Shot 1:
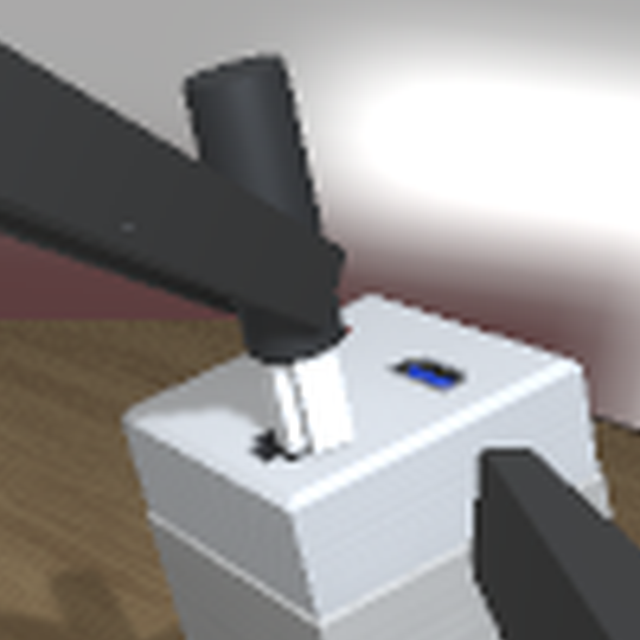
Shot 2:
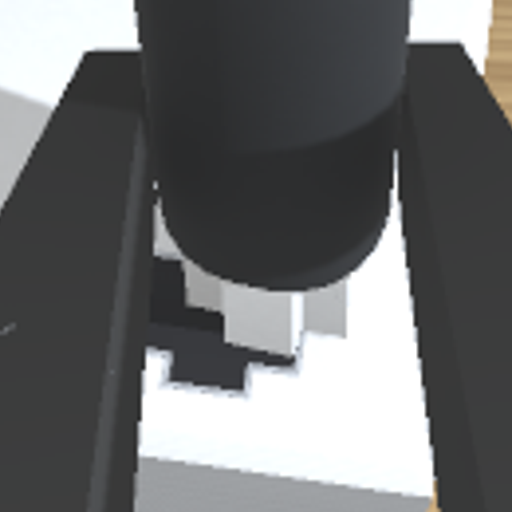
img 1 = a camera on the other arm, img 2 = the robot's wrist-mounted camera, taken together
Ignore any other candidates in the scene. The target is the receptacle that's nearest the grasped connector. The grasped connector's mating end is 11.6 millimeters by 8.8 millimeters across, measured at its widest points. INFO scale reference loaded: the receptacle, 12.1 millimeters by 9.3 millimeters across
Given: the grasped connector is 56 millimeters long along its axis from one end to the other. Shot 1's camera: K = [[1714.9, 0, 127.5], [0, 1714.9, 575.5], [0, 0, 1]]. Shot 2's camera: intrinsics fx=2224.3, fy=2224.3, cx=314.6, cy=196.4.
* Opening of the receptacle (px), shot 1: (290, 441)
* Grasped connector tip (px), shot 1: (318, 437)
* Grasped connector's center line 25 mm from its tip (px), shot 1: (281, 281)
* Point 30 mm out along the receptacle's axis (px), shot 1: (242, 258)
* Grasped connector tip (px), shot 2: (277, 281)
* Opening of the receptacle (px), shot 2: (217, 311)
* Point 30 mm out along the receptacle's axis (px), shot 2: (217, 143)
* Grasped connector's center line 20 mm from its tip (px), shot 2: (275, 162)
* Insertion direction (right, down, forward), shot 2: [-0.04, 0.38, 0.92]
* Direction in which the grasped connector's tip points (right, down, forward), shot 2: [-0.01, 0.42, 0.91]
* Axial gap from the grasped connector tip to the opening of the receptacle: 0.4 mm
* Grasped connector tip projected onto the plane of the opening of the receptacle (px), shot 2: (276, 283)
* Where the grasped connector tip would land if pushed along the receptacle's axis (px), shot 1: (318, 440)
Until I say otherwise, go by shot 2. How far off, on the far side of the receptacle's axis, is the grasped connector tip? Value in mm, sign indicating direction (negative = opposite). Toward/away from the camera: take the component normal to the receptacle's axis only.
2.3
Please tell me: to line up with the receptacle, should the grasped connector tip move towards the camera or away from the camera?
Towards
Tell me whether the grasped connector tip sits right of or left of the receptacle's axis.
Right
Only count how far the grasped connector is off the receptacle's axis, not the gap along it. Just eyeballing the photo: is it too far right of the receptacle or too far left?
It's too far right.
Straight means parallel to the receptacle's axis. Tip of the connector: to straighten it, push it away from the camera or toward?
Away
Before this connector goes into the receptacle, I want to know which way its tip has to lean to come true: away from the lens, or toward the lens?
Away from the lens
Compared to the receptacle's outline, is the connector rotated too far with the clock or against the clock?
with
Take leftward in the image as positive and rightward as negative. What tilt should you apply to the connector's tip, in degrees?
2°
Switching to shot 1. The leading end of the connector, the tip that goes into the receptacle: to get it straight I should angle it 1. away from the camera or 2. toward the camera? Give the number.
1
